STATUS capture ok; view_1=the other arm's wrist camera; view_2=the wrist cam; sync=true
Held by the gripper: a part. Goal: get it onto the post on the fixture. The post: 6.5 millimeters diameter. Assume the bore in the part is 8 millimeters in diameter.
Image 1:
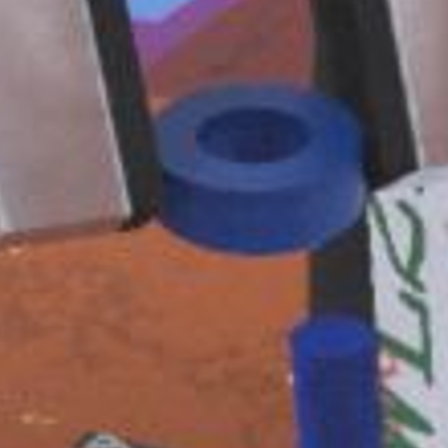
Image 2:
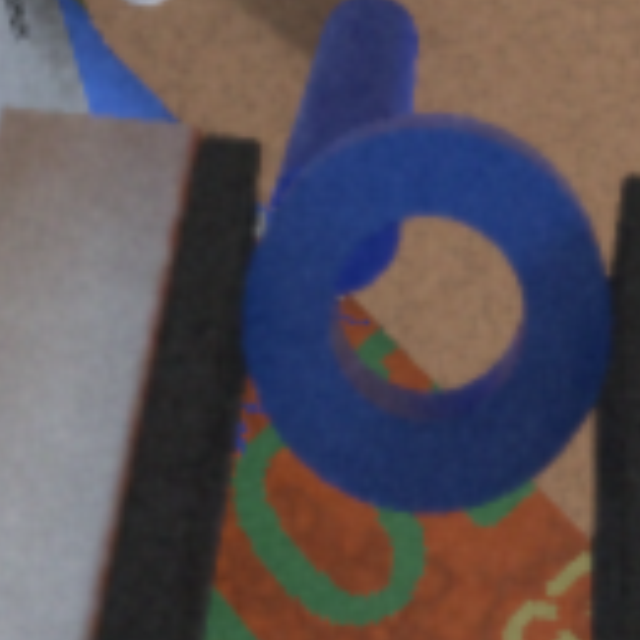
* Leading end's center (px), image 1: [257, 201]
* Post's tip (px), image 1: [331, 336]
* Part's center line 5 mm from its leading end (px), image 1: [253, 138]
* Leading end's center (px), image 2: [430, 293]
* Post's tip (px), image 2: [333, 225]
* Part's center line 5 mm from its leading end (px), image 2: [427, 317]
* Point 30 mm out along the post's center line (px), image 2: [293, 429]
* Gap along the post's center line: 12 mm
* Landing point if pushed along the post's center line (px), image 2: [433, 224]
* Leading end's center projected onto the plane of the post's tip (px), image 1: [272, 350]

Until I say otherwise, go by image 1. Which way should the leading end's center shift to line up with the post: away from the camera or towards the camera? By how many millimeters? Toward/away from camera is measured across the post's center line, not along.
2 mm away

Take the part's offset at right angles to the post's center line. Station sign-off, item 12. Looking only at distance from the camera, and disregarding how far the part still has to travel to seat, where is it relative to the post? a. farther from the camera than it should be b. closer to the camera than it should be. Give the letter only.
b

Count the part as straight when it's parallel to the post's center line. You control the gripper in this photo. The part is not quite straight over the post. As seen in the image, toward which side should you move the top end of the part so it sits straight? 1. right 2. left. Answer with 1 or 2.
2

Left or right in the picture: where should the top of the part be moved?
Left

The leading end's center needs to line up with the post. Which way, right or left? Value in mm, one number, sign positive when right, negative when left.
4

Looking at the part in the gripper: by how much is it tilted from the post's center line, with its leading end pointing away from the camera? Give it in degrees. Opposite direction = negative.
4

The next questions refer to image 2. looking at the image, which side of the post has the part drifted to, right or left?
right

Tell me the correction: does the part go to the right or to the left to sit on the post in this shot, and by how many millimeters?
To the left, 5 millimeters
